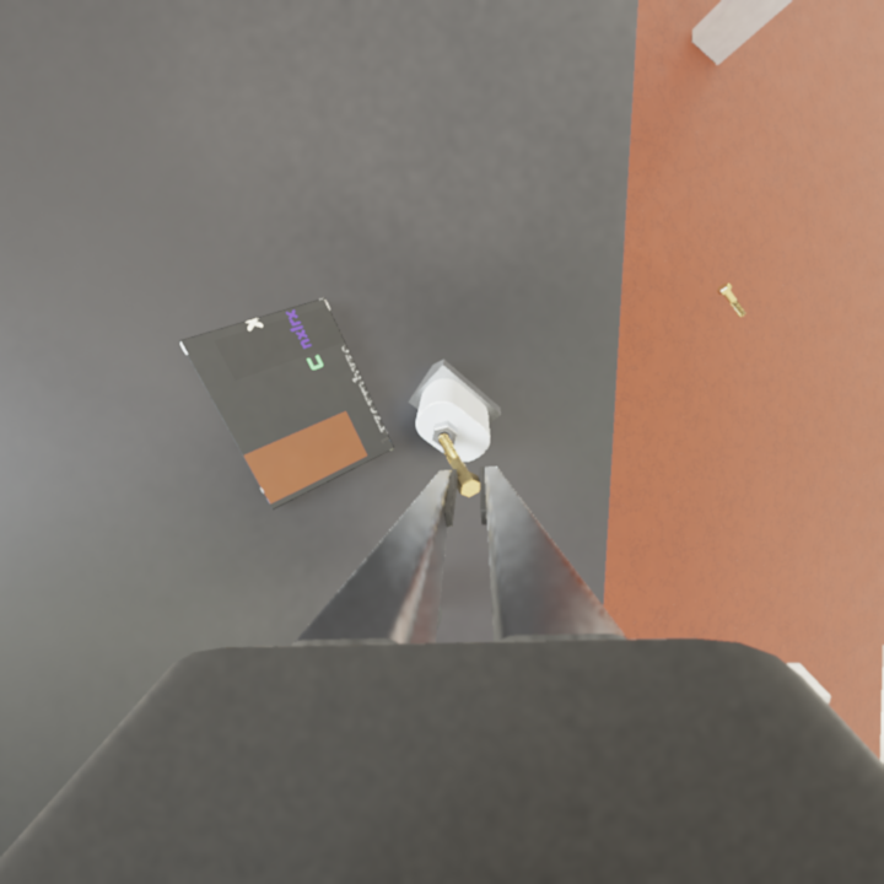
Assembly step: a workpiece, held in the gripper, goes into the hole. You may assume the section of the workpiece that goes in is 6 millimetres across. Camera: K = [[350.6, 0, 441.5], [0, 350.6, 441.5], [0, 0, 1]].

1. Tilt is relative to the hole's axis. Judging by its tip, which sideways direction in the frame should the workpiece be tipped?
Right
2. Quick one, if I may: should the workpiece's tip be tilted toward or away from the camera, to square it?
Toward
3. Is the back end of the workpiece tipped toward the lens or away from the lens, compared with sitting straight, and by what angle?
Toward the lens, 3°
